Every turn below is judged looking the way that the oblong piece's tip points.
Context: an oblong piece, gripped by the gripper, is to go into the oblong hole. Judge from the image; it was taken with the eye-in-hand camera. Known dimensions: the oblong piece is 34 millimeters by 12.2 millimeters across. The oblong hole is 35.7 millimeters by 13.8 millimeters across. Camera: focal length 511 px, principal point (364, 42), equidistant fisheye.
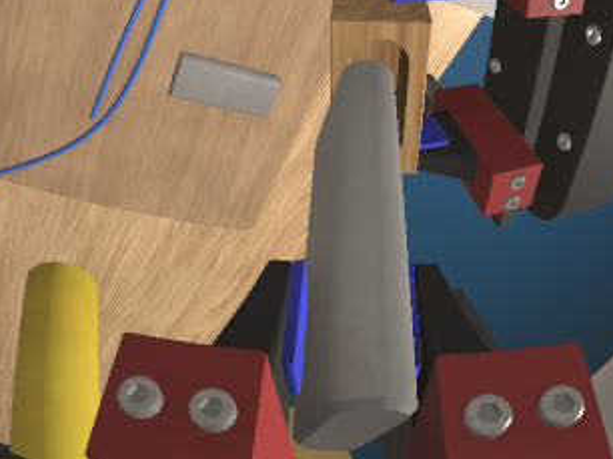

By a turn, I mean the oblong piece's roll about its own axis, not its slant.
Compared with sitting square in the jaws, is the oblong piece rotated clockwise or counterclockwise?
Clockwise
